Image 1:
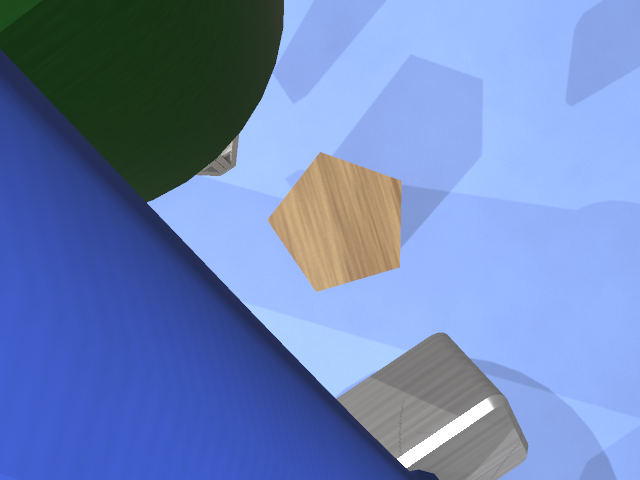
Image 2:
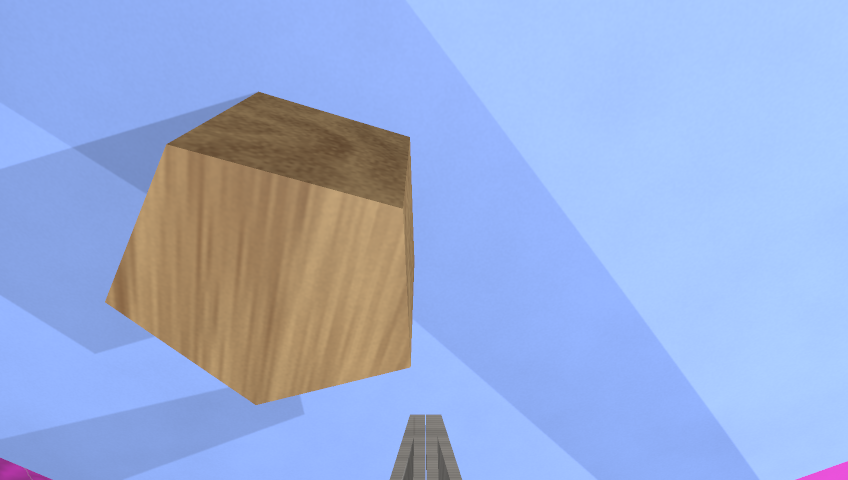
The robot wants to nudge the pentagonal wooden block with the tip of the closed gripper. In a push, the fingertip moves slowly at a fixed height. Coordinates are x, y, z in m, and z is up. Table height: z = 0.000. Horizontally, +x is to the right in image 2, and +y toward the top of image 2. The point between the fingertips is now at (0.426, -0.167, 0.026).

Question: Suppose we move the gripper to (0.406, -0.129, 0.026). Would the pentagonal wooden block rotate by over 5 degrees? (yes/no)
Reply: no

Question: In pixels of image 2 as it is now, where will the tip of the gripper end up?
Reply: (328, 319)

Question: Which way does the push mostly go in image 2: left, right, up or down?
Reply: up

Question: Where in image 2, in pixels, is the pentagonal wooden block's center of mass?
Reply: (299, 244)

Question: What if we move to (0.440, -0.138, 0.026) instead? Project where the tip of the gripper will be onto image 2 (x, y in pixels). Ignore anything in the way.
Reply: (491, 352)
